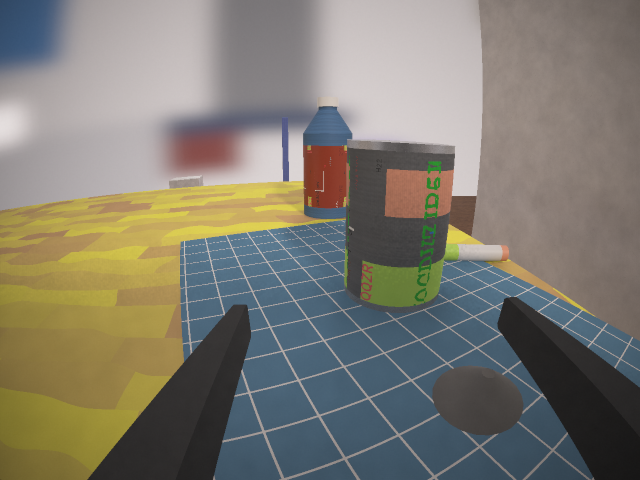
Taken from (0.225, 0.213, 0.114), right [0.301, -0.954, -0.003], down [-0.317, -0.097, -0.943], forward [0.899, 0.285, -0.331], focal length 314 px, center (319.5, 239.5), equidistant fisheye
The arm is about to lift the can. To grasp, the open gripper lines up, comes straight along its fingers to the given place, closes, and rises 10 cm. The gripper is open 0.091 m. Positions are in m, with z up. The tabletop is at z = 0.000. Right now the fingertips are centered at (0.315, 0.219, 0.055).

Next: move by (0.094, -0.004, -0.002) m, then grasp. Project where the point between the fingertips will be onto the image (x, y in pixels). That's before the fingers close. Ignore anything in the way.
(408, 237)

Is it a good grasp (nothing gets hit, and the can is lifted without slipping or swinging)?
No
